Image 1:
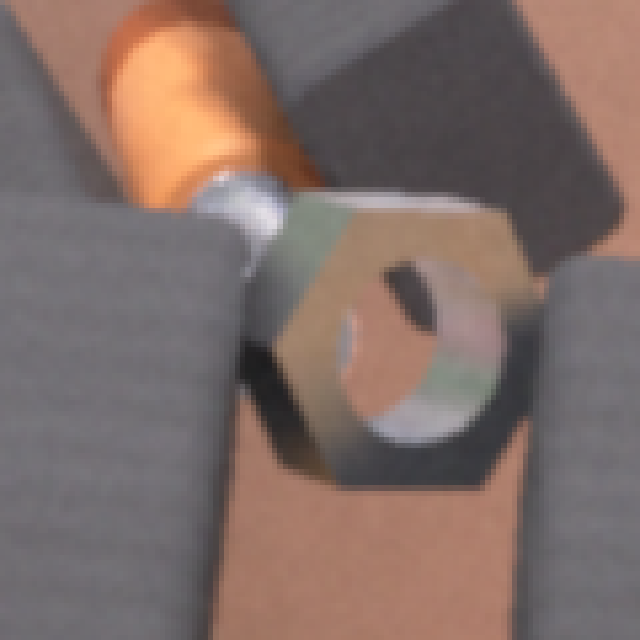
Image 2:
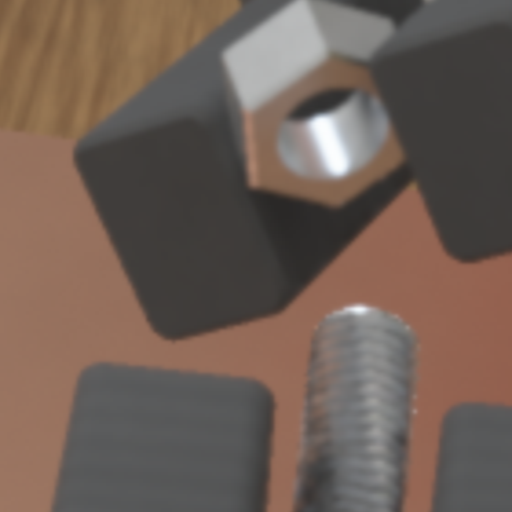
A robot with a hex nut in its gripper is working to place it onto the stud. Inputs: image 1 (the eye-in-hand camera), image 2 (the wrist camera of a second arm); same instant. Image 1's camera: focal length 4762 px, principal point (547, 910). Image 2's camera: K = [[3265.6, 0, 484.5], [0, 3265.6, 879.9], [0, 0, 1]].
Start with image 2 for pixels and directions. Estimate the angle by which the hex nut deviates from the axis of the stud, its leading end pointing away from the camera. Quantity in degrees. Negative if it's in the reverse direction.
-8
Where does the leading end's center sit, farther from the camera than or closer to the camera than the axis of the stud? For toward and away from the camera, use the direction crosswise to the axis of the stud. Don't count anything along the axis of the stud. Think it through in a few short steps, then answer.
Image 2: leading end at (332, 133), stud at (365, 342)
Image 1: leading end at (357, 331), stud at (282, 338)
Let g be the gap along the axis, d the offset away from image 2's camera, and s the offset to the right in image 2
s ≈ -3.0 mm
In image 2 it looks 11.1 mm out along the axis: 0.75 g - 0.66 d - 0.01 s = 11.1
In image 1 it looks 0.7 mm out along the axis: 0.22 g + 0.96 d + 0.19 s = 0.7
Solving: g = 13.3 mm, d = -1.7 mm
=> closer
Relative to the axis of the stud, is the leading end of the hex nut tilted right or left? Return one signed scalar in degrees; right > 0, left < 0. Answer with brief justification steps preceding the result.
Leading end at (332, 133)
10 mm back along its center line: (288, 23)
If it were straight, that would be at (347, 5)
The difference has a component of 57.1 px left
At about 17.6 px/mm, that's 57.1 / 17.6 = 3.2 mm
Its back end leans asin(3.2 / 10) = 19° that way, so its leading end points right
=> 19
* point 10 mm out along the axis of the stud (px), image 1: (303, 395)
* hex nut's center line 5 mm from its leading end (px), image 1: (420, 350)
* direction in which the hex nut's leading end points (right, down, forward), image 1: [-0.46, -0.23, 0.86]
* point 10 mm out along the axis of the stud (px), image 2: (379, 204)
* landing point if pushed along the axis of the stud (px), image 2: (312, 314)
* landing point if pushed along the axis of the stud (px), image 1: (326, 260)
